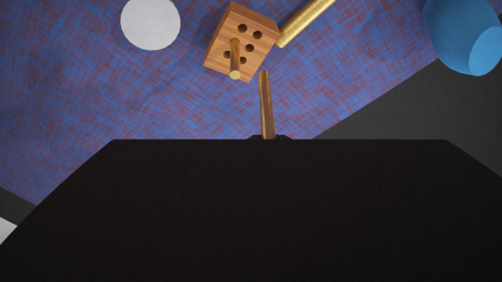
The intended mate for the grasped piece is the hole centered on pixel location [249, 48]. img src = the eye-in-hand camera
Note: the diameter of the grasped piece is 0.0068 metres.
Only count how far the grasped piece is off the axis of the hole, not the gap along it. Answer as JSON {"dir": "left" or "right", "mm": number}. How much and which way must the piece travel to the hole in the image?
{"dir": "left", "mm": 7.2}
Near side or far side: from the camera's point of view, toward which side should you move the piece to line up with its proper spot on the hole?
Far side
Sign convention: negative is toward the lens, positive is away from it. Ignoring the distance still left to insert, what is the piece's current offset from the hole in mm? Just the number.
-2.6
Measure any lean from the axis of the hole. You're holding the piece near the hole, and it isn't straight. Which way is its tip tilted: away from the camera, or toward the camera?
away
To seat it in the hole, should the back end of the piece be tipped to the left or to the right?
right
